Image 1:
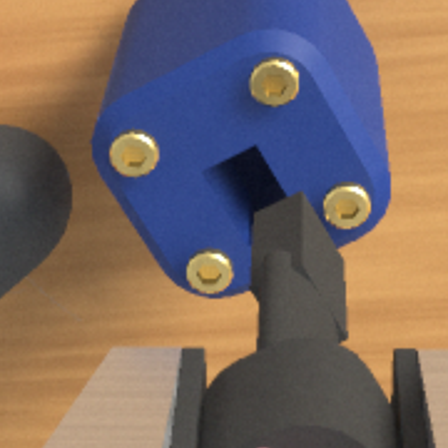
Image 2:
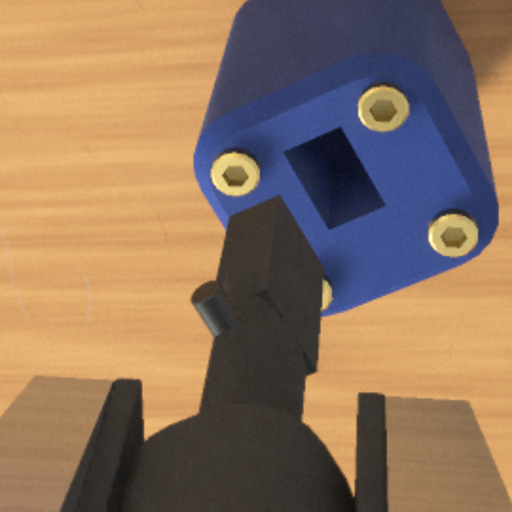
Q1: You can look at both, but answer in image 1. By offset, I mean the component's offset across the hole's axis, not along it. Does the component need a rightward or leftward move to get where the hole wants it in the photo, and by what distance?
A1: Leftward, 5.2 mm
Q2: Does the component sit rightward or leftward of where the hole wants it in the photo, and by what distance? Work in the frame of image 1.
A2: Rightward, 5.2 mm
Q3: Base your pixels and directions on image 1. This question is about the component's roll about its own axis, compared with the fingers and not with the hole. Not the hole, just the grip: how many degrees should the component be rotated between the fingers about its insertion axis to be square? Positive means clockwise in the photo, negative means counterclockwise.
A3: 29°
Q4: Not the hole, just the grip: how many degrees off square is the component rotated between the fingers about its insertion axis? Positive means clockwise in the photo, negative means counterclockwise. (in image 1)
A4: -29°
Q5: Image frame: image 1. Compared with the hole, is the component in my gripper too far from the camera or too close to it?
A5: It's too close to the camera.
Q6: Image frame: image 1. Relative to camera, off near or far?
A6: Near
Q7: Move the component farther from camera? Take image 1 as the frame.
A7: Yes
